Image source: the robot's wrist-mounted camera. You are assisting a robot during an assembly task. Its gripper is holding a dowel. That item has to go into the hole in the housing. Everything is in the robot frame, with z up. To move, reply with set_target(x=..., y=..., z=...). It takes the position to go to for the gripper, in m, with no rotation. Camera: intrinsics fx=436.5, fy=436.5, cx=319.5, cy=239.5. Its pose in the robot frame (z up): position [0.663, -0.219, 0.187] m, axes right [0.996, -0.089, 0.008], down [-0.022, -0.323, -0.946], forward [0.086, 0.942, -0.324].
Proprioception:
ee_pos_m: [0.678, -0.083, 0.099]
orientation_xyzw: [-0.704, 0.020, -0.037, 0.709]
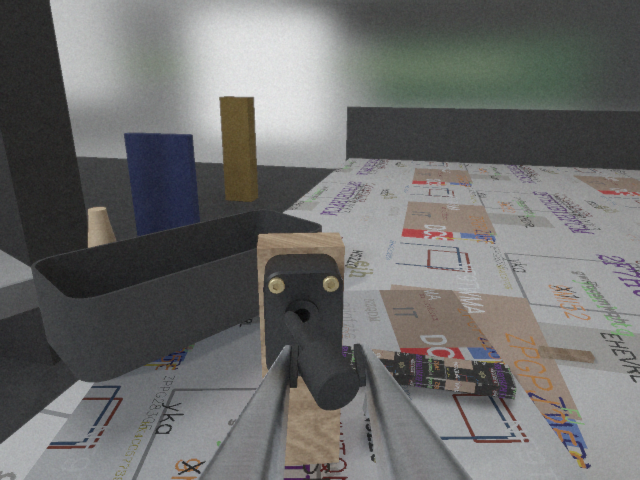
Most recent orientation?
[-0.704, 0.020, -0.037, 0.709]

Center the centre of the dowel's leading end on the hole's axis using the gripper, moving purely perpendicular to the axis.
set_target(x=0.683, y=-0.083, z=0.098)
